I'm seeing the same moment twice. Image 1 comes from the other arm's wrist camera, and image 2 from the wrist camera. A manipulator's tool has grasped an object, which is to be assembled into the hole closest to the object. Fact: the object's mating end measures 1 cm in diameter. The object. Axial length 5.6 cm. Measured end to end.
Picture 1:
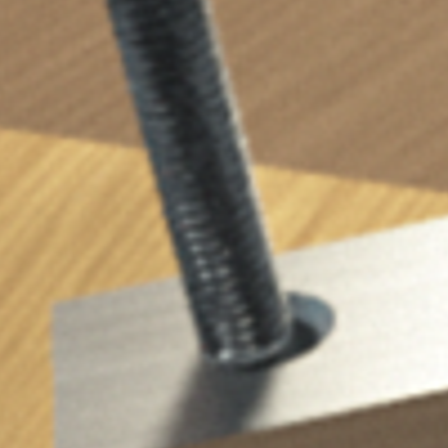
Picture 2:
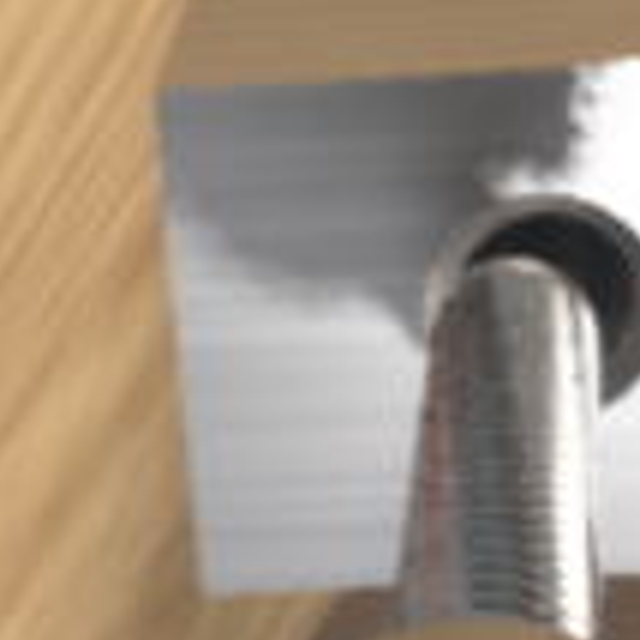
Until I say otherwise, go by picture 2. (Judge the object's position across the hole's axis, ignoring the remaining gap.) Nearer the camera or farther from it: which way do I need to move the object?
Nearer the camera.
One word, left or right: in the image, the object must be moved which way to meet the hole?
right
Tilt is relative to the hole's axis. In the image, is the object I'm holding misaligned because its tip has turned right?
Yes
